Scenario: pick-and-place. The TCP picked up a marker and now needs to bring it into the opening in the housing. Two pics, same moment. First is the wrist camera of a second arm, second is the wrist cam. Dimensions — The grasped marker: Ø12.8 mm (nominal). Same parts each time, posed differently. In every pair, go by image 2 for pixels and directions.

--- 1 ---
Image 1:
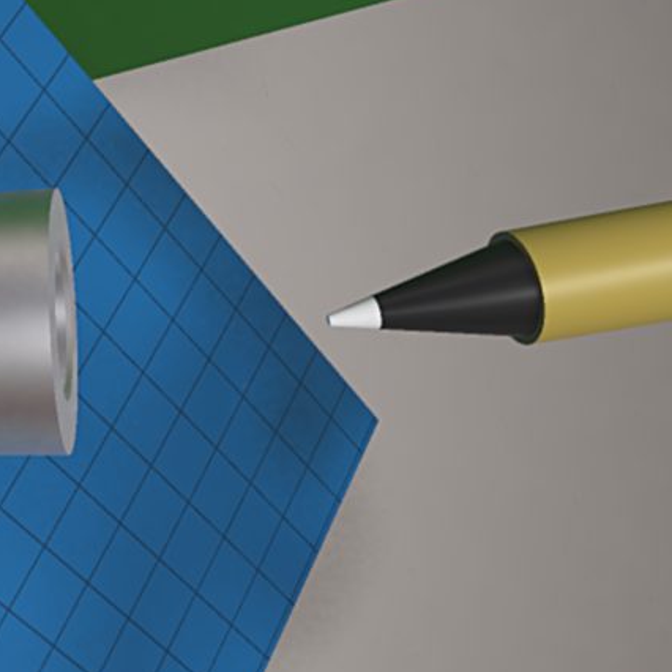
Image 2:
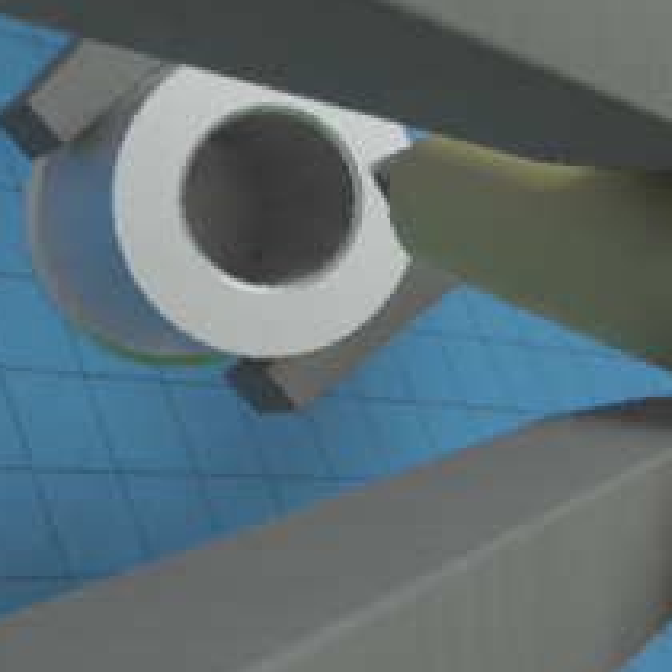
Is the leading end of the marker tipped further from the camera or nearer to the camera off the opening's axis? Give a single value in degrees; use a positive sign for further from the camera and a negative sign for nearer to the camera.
1.9
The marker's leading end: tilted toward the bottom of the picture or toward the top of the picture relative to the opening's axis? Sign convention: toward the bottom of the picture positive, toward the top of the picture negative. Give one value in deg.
-10.7
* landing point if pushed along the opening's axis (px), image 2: (267, 188)

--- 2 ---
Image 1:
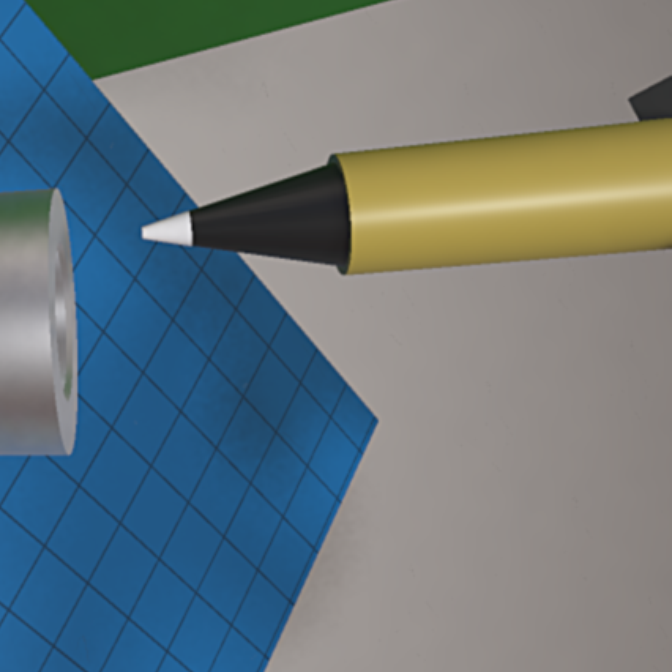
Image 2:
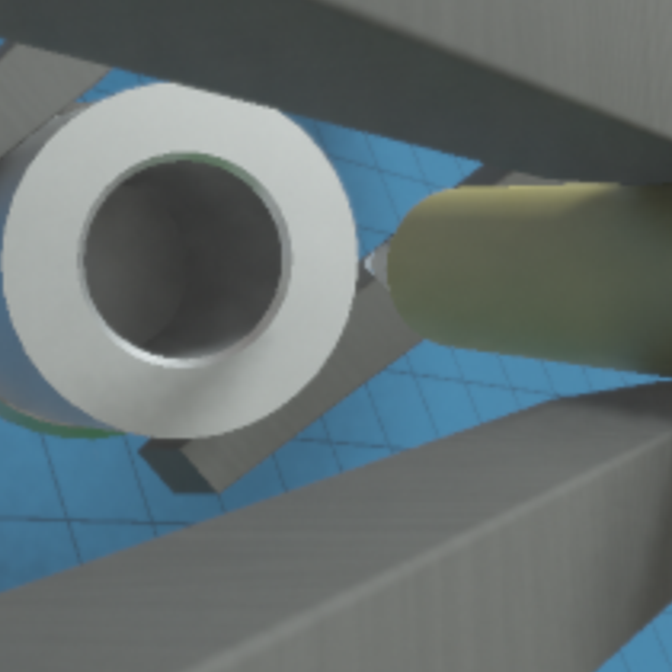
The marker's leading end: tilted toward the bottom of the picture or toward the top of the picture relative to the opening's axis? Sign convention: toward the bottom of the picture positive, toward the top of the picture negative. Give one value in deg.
-2.8
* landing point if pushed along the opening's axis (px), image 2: (332, 265)

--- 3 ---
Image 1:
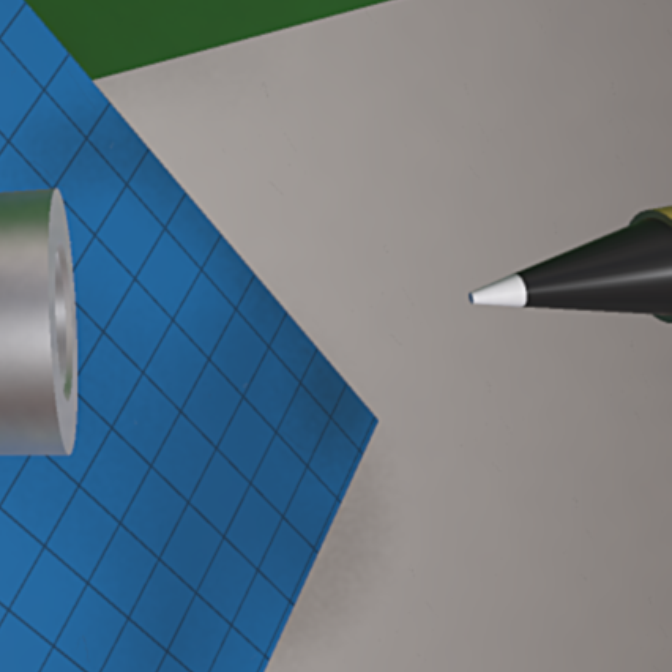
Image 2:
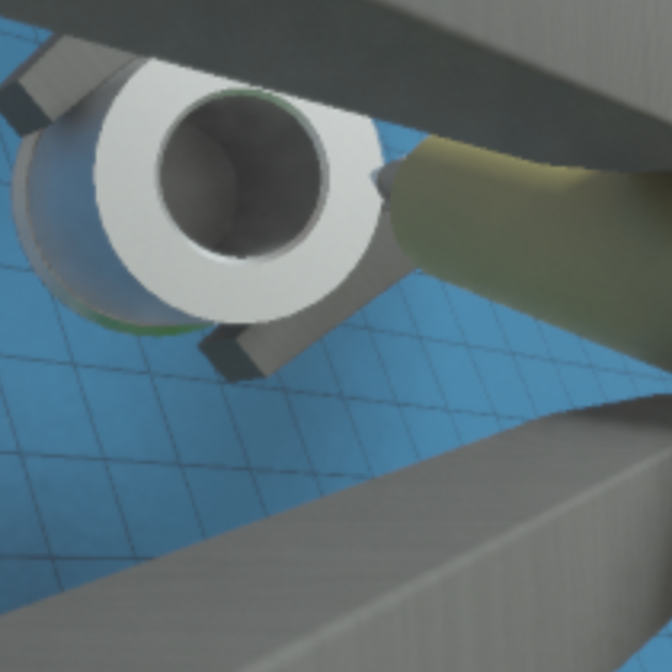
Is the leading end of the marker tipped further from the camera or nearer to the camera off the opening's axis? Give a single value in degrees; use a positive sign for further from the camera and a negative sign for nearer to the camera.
2.2
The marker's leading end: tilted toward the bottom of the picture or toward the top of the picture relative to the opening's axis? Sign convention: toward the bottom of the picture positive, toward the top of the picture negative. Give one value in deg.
-10.0
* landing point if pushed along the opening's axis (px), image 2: (223, 203)

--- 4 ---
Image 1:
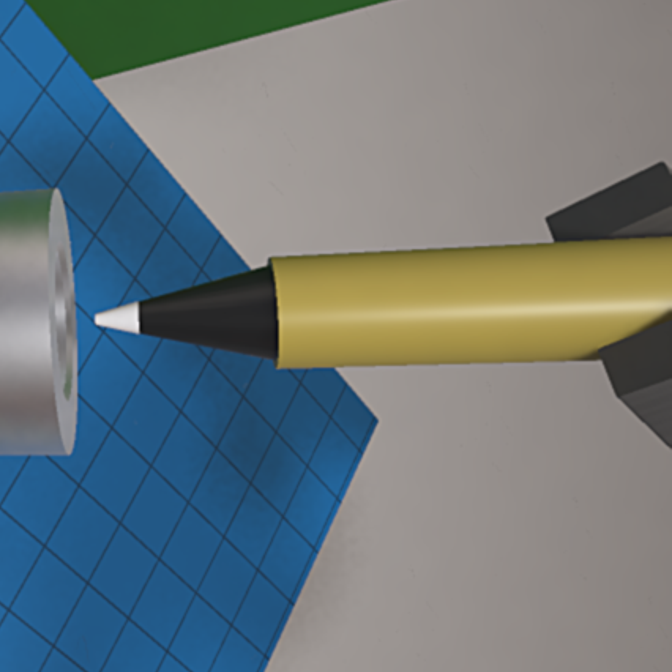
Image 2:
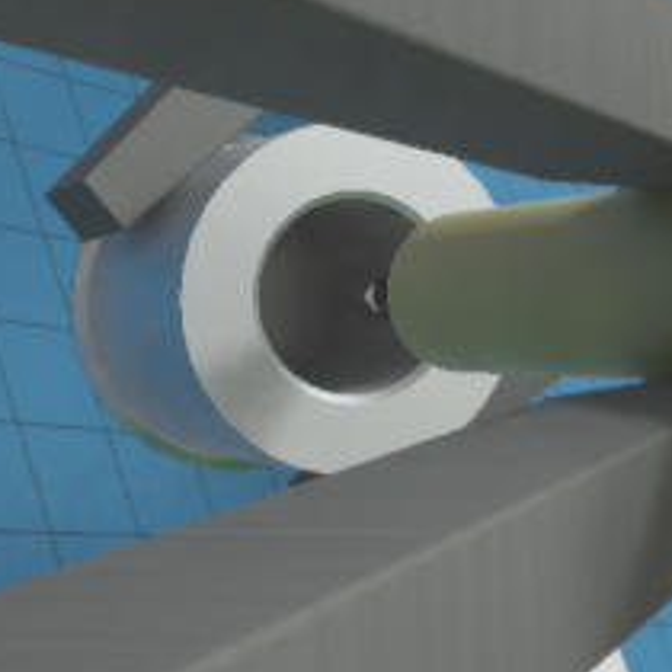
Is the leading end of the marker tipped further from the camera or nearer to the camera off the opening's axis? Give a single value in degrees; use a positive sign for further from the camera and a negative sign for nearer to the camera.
0.0
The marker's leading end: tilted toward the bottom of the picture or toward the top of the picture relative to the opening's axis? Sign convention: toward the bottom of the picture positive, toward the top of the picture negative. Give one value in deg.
0.0
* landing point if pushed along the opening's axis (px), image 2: (357, 296)
